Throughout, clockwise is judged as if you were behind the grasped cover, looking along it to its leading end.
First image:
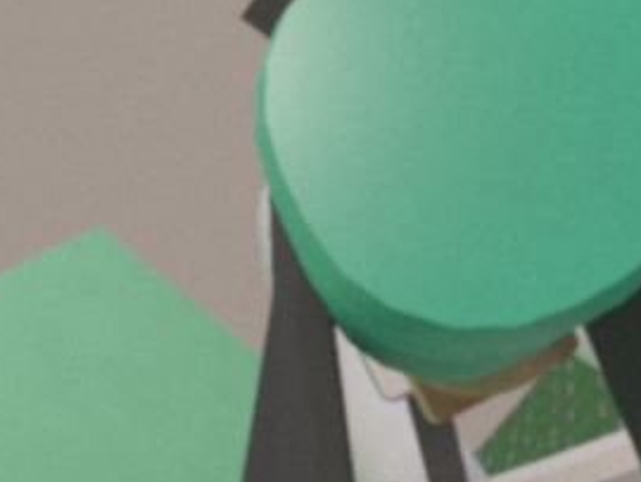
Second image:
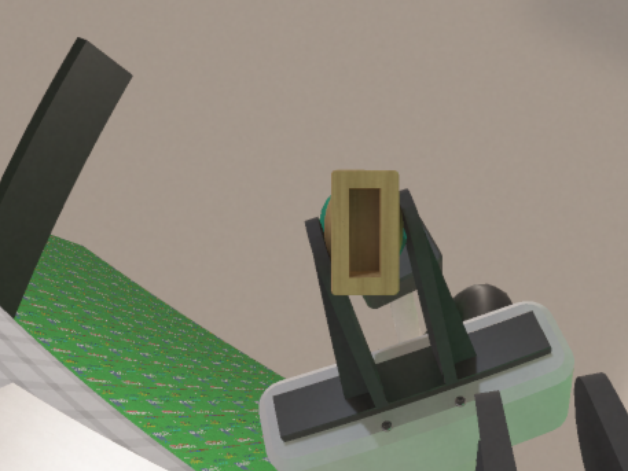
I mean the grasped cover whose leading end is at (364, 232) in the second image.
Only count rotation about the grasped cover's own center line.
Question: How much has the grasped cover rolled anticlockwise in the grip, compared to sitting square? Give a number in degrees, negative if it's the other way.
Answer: 18
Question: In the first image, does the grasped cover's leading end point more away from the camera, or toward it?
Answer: away
